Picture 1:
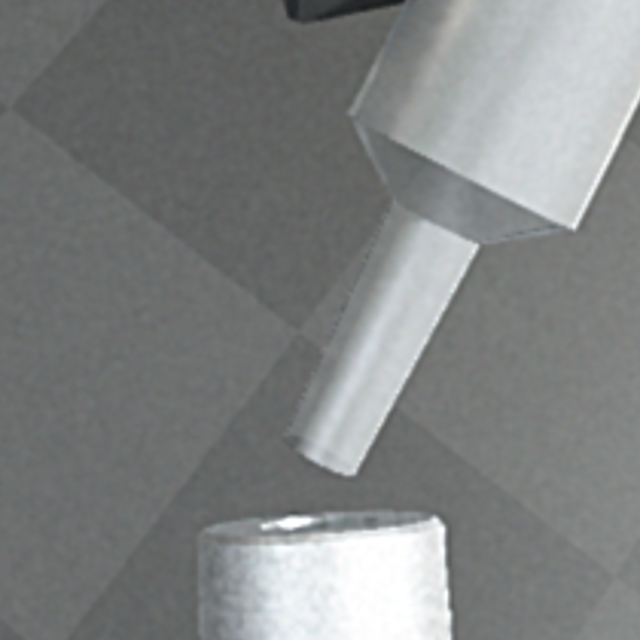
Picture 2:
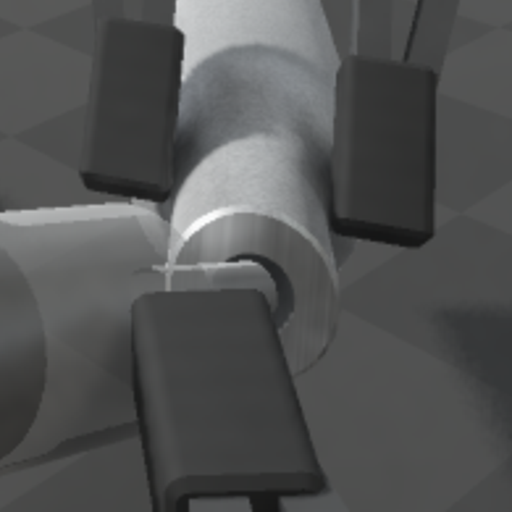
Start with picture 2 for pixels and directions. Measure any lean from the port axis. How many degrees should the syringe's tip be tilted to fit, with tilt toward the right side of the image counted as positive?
-29°
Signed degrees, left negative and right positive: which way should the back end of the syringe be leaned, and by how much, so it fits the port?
+29°
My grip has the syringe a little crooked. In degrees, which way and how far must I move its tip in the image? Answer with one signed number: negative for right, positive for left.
29°
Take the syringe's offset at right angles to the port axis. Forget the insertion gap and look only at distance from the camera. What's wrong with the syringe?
Too close to the camera.
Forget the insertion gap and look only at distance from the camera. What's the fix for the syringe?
Move it away from the camera.
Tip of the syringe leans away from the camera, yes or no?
Yes
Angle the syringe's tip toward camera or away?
toward
